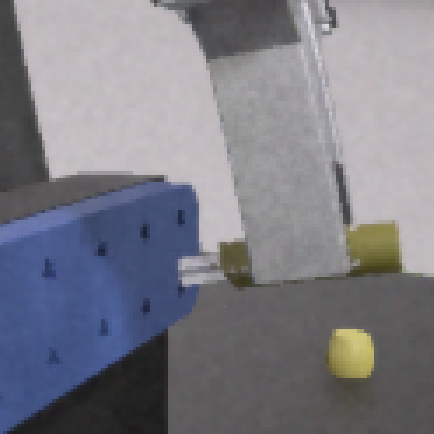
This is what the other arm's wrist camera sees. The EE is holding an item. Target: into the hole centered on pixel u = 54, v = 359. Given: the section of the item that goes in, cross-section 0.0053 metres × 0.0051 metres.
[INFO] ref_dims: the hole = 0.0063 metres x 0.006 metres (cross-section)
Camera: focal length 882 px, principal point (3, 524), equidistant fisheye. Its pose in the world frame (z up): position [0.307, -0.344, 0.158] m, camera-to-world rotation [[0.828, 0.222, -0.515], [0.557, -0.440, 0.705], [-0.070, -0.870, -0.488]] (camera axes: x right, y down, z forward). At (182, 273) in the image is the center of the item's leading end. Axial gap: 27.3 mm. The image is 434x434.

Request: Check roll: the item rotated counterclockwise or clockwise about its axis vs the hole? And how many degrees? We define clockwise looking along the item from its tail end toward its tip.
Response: Unclear from this view: somewhere between 46° clockwise and 13° counterclockwise. A closer look or another angle would help.

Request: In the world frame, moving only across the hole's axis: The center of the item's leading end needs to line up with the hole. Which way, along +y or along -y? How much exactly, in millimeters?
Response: 3.3 mm -y

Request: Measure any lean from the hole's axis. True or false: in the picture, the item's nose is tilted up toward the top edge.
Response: False

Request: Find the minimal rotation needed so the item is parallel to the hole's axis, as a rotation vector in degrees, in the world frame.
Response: [0, 12, -9]

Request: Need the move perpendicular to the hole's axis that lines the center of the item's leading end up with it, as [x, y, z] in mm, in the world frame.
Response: [0.0, -3.3, -20.2]

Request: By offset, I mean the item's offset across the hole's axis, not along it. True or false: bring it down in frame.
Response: True

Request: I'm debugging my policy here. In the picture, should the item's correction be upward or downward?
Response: Downward

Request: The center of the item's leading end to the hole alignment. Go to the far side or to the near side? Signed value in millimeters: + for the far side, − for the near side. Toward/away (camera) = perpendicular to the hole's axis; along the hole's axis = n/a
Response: 3.1

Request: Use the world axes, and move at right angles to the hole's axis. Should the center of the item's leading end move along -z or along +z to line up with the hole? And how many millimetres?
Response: 20.2 mm -z

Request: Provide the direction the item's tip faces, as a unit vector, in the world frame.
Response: [-0.97, -0.16, -0.21]

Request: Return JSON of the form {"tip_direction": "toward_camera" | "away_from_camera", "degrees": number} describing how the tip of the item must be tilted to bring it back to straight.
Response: {"tip_direction": "away_from_camera", "degrees": 5}

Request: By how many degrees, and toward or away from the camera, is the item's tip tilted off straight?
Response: 5 degrees, toward the camera.
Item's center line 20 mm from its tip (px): (285, 259)
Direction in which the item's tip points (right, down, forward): [-0.87, 0.04, 0.49]
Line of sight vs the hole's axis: 60°
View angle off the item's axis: 74°
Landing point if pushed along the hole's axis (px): (57, 261)
